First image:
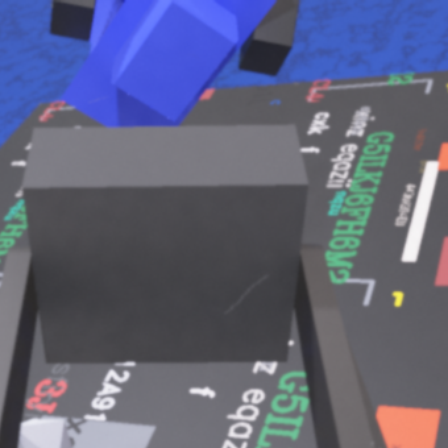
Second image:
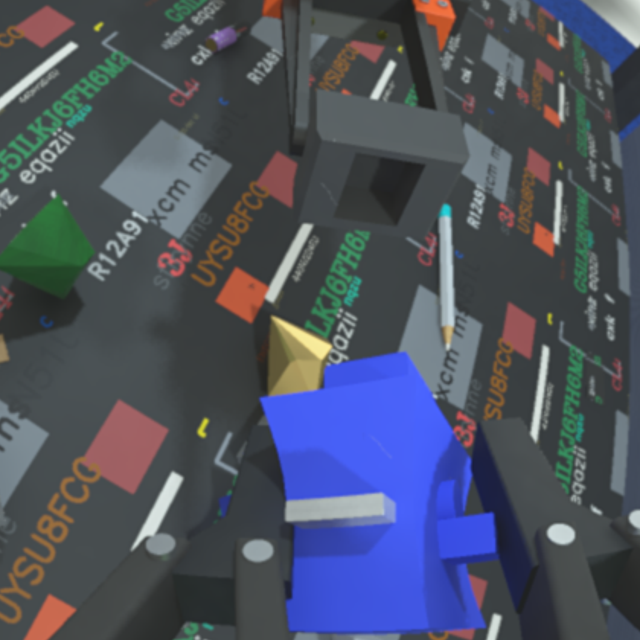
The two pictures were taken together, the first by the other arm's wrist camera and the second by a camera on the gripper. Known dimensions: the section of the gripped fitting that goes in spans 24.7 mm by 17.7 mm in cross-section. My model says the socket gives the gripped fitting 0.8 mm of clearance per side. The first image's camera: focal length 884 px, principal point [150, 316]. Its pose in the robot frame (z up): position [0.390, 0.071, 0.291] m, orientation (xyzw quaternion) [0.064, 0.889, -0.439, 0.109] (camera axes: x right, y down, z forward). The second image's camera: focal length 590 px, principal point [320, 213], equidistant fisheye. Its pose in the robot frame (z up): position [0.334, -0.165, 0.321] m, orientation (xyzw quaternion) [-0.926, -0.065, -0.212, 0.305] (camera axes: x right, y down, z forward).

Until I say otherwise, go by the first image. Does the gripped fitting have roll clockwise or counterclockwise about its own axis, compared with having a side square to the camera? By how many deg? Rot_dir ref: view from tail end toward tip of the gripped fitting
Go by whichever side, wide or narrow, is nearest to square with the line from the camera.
34 degrees counterclockwise
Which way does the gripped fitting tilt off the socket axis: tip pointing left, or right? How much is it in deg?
1 degree left
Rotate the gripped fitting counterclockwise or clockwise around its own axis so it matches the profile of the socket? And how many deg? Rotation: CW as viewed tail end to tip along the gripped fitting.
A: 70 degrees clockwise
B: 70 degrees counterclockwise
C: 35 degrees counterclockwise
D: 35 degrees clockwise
D
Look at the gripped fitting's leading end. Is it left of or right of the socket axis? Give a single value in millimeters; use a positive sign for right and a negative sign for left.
2
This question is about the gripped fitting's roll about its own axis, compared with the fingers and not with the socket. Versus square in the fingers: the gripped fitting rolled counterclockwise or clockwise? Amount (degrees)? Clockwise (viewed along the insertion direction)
23 degrees counterclockwise
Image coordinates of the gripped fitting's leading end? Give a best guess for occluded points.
[173, 64]
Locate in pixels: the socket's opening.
[165, 209]
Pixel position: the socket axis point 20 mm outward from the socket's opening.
[165, 149]
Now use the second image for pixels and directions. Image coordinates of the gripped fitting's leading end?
[383, 381]
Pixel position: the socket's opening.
[377, 192]
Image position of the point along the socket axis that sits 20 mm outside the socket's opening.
[382, 249]
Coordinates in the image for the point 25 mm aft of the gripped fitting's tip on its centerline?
[386, 490]
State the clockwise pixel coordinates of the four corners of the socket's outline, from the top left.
[355, 152], [426, 164], [396, 226], [332, 217]
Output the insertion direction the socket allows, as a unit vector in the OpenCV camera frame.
[0.00, -0.75, 0.66]
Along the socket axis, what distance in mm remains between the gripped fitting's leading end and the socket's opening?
57 mm
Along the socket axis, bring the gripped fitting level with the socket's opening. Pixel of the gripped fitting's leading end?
[370, 192]
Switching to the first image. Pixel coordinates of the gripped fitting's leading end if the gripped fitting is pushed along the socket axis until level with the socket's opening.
[177, 211]
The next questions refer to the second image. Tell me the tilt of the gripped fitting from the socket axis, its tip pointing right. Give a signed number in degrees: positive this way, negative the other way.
1
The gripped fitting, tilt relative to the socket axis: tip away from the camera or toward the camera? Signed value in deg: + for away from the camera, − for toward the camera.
0
